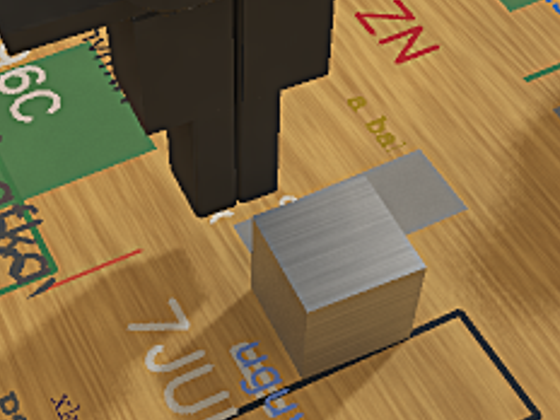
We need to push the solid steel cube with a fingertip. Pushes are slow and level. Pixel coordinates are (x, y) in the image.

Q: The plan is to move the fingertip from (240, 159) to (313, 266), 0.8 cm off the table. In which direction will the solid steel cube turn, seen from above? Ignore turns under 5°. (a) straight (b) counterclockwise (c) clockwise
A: a
